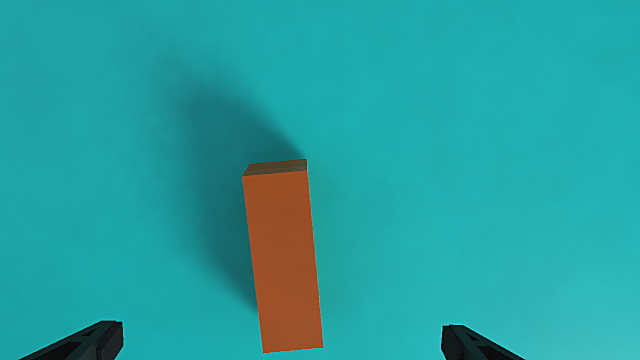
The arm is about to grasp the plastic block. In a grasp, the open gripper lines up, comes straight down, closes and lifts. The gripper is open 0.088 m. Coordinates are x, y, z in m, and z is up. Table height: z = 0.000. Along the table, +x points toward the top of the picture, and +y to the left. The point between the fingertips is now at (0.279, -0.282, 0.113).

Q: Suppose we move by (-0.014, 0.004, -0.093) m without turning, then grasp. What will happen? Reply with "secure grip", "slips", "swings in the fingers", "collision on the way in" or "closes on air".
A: secure grip

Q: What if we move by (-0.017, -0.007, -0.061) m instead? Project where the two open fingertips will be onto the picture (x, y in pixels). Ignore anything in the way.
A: (196, 296) and (417, 299)

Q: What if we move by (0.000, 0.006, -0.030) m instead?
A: (134, 287) and (399, 291)
